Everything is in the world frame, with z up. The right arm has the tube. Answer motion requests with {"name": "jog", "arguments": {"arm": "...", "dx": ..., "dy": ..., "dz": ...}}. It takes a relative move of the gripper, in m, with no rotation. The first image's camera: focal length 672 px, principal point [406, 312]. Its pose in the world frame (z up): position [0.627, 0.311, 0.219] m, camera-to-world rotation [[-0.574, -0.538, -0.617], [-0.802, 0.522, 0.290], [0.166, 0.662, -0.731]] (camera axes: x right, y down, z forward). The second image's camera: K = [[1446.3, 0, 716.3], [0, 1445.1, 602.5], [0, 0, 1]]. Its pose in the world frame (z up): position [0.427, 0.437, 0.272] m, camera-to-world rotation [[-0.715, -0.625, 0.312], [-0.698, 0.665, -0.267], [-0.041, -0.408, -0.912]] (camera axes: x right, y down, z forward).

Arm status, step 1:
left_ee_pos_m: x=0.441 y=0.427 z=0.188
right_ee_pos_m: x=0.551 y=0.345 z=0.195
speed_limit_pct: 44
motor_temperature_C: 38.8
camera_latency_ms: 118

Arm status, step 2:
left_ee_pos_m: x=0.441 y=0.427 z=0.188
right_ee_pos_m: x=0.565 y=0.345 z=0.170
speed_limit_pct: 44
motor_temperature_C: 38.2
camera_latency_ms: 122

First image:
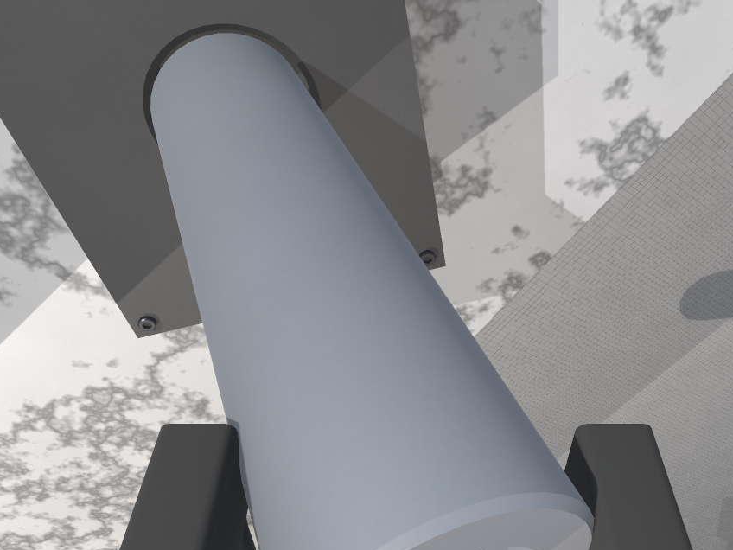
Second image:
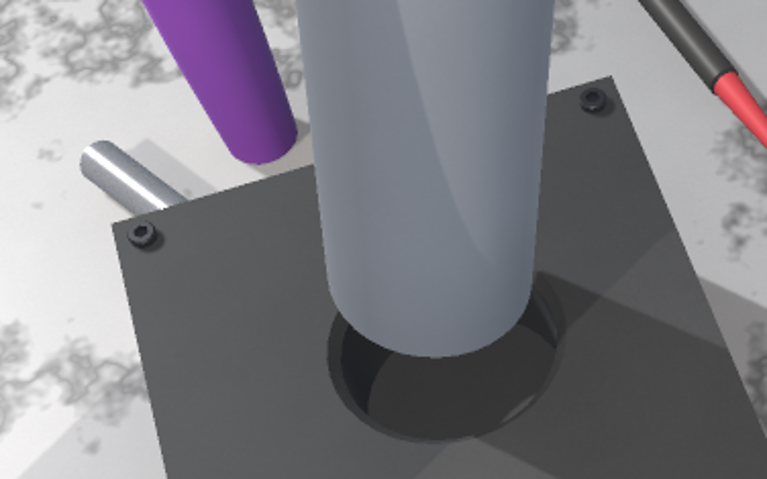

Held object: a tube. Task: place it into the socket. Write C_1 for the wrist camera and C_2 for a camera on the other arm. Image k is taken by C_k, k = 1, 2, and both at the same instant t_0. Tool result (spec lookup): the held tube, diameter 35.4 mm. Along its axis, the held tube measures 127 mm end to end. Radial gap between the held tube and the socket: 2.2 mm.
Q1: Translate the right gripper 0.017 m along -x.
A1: {"name": "jog", "arguments": {"arm": "right", "dx": -0.017, "dy": 0.000, "dz": 0.000}}

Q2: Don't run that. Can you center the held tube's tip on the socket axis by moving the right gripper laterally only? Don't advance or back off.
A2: {"name": "jog", "arguments": {"arm": "right", "dx": -0.005, "dy": 0.004, "dz": 0.000}}

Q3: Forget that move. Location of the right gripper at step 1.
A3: x=0.551 y=0.345 z=0.195
